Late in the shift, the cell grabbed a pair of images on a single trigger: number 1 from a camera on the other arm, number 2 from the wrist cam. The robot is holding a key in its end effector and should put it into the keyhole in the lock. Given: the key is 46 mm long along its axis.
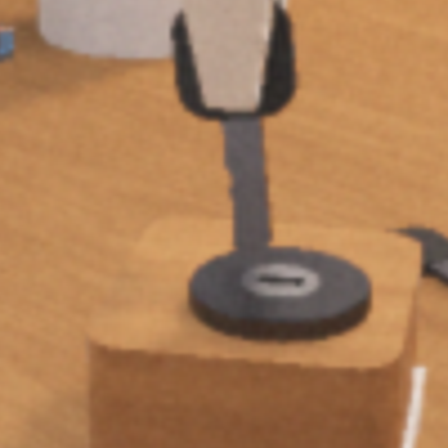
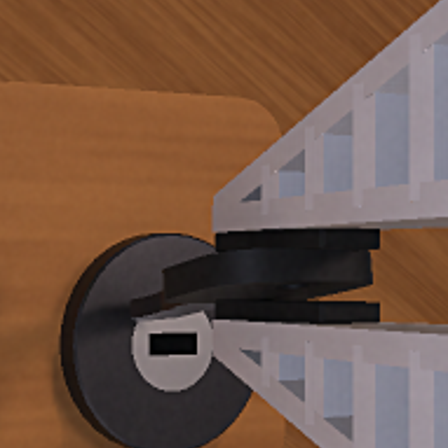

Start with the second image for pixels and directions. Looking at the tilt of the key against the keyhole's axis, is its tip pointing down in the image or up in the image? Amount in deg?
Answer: down, 7°
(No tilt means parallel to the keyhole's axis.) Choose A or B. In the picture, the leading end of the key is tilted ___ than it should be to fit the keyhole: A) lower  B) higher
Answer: A
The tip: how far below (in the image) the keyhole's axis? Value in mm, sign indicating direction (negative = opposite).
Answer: -4.3
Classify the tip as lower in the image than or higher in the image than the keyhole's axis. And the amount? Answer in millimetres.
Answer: higher, 4.3 mm
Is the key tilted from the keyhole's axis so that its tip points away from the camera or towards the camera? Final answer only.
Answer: away
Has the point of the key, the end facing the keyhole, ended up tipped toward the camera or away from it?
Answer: Away from it
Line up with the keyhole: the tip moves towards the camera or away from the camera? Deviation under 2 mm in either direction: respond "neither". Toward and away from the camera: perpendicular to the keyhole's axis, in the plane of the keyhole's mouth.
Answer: away
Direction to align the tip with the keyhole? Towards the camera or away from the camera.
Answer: away
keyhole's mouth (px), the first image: (280, 280)
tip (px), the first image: (252, 259)
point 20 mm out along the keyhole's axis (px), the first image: (283, 171)
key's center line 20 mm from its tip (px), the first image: (242, 147)
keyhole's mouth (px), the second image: (173, 343)
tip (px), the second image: (143, 311)
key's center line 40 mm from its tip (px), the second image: (285, 271)
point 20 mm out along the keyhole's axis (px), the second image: (256, 350)
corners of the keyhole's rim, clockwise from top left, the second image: (148, 333), (197, 332), (197, 354), (149, 355)
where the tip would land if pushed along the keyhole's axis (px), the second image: (137, 311)
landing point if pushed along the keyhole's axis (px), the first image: (252, 267)
